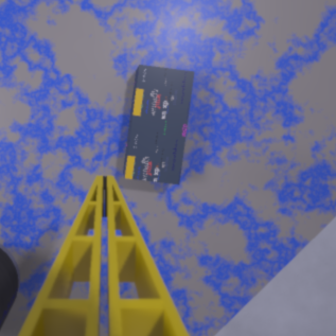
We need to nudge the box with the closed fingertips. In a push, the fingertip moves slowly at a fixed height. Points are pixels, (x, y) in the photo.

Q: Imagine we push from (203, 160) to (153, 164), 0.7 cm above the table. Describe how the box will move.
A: It slides, and turns clockwise by about 25° (seen from above).
